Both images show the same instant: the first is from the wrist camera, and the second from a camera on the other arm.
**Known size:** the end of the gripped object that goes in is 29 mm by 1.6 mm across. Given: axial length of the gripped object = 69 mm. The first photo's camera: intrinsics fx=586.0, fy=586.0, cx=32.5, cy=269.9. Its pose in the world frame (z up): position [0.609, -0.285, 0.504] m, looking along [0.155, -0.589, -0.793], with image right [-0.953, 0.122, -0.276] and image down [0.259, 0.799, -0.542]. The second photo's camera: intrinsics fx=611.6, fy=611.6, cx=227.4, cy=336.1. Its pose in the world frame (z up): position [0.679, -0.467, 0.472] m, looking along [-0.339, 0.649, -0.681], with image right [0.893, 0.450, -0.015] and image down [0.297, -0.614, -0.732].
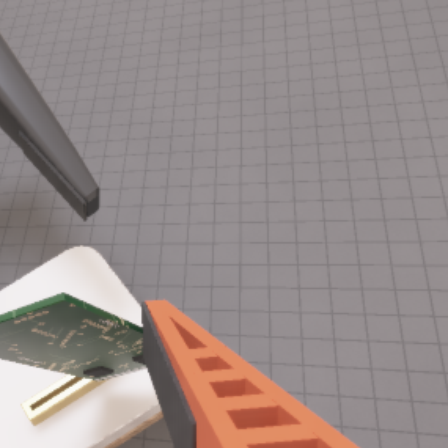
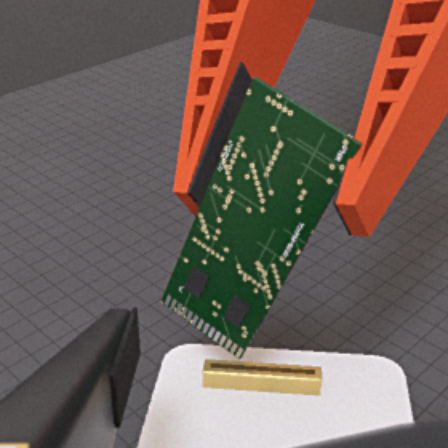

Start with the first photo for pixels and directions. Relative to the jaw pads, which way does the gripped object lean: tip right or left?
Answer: right

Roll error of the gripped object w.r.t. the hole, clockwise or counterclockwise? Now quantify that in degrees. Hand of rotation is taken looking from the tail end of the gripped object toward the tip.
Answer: clockwise, 25 deg

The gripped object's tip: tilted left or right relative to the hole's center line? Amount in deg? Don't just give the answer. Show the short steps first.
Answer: Tip at [144, 366]
50 mm back along its center line: [49, 336]
If it were straight, that would be at [125, 281]
The difference has a component of 90.6 px left
At about 4.87 px/mm, that's 90.6 / 4.87 = 18.6 mm
Its tail end leans asin(18.6 / 50) = 22° that way, so its tip points right
So: right, 22 deg

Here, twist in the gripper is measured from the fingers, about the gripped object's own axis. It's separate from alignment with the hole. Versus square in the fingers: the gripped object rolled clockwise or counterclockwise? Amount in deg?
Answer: counterclockwise, 4 deg

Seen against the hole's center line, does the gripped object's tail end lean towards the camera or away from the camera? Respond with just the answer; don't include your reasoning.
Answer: towards

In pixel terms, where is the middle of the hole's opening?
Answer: [73, 381]

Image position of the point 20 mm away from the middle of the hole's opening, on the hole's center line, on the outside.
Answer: [59, 356]

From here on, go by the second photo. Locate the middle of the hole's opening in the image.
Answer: [262, 368]

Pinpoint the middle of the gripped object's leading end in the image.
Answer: [200, 329]

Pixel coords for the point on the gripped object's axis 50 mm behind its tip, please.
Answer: [272, 182]

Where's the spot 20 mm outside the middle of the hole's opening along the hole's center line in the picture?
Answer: [264, 310]

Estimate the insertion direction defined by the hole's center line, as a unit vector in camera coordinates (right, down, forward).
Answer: [0.01, 0.79, 0.62]

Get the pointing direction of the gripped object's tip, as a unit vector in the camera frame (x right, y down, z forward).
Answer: [-0.37, 0.70, 0.61]

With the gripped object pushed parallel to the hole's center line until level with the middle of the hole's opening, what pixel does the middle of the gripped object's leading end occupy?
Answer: [201, 343]

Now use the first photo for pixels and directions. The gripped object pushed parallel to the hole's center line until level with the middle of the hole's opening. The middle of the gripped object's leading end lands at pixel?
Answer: [146, 372]
